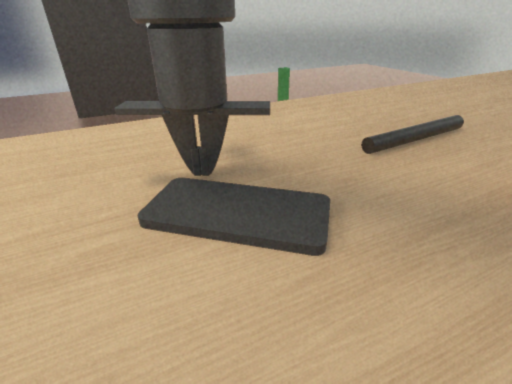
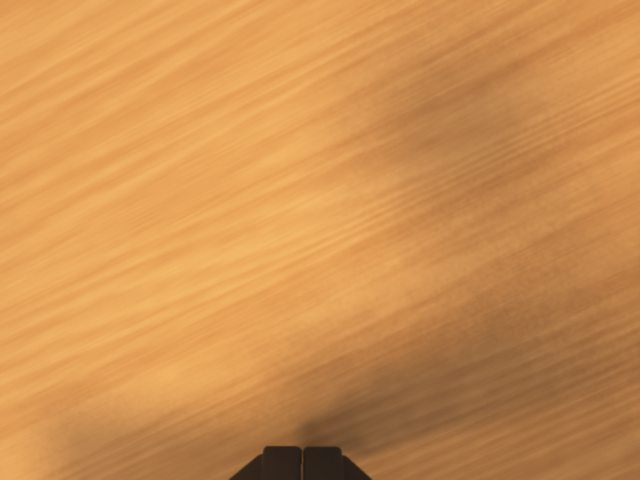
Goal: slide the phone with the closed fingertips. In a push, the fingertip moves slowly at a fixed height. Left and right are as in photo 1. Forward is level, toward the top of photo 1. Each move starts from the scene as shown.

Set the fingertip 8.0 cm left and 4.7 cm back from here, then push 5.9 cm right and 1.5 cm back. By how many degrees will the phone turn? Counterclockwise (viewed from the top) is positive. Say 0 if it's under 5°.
0

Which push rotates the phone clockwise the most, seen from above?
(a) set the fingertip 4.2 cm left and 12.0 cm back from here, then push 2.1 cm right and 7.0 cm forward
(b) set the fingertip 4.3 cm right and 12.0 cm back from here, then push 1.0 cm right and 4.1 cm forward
(a)

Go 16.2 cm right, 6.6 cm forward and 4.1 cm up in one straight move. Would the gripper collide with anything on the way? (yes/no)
no

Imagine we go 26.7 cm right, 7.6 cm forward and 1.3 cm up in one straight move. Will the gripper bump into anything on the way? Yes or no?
Yes

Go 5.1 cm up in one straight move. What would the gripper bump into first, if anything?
Nothing

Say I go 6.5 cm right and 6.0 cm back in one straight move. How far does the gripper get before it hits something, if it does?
About 2.5 cm
